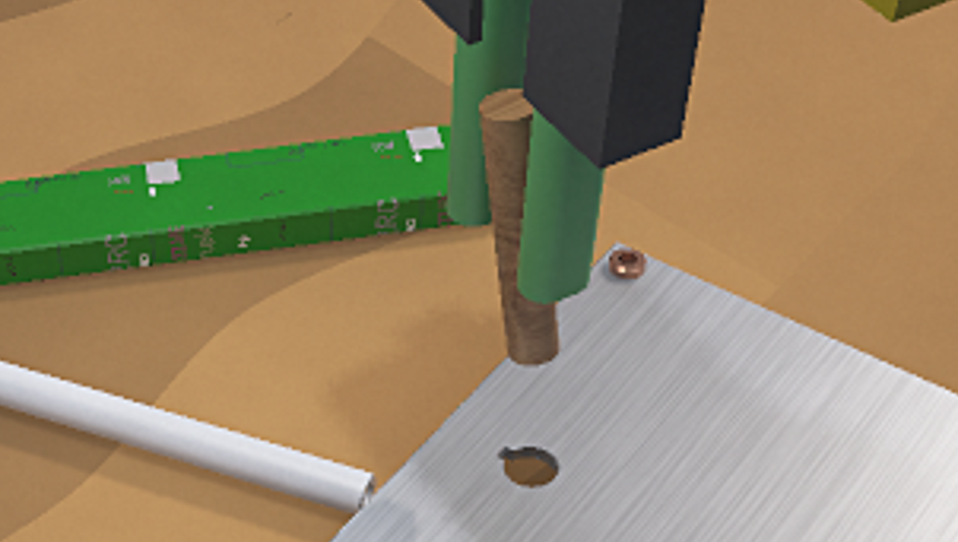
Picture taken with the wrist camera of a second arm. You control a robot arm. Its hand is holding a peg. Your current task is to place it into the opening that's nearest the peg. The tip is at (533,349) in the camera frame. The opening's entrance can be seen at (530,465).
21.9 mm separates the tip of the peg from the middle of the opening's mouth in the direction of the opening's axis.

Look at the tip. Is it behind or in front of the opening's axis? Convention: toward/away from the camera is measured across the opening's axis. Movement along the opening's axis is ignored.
Behind
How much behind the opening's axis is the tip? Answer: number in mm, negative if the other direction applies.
5.8
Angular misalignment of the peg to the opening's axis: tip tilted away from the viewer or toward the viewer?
Toward
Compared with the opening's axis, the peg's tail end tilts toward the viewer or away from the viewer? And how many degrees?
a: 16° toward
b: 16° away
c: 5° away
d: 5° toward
c
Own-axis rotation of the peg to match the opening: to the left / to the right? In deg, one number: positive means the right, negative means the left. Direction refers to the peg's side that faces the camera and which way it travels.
24
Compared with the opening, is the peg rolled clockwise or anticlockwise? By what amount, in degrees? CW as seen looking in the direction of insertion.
24° clockwise
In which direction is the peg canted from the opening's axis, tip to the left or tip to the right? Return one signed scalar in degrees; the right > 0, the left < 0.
9
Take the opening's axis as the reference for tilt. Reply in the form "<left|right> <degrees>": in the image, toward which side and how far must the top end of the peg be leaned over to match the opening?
right 9
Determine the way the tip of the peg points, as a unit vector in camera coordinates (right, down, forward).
[0.18, 0.71, 0.69]
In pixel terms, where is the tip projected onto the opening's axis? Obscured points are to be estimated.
(541,375)
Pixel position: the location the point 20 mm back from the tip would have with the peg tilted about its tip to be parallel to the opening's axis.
(543,256)
